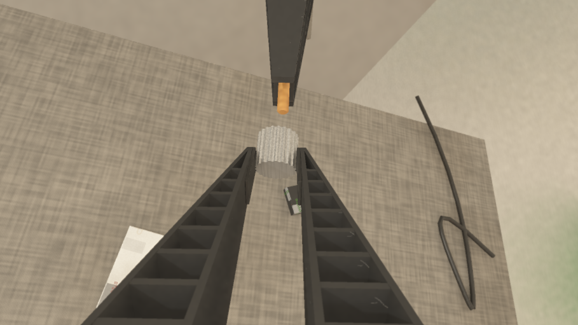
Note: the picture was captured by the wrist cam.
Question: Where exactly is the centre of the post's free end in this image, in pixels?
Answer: (282, 112)
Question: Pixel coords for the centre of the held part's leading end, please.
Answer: (278, 136)
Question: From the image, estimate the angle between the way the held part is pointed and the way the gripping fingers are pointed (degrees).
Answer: 39°
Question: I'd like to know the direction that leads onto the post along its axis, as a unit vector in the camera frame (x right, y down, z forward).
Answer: [0.04, -0.91, 0.42]
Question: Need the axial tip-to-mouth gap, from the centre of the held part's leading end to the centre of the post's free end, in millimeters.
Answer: 12 mm
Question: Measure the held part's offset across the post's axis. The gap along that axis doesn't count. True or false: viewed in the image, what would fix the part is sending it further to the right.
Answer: True
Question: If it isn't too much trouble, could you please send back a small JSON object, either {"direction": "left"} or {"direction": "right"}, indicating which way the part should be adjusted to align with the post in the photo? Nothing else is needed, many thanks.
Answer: {"direction": "right"}
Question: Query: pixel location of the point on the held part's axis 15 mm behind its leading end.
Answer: (275, 167)
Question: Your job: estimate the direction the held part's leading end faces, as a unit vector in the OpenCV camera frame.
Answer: [0.06, -0.88, 0.46]
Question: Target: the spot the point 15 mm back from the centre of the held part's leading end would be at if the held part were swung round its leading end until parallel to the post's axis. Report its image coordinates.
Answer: (276, 168)
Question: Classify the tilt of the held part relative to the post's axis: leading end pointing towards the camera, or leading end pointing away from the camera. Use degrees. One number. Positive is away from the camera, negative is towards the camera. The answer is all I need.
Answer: 3
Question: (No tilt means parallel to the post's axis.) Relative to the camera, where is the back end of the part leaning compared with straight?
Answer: Toward the camera
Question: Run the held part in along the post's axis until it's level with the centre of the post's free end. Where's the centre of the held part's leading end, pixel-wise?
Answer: (279, 112)
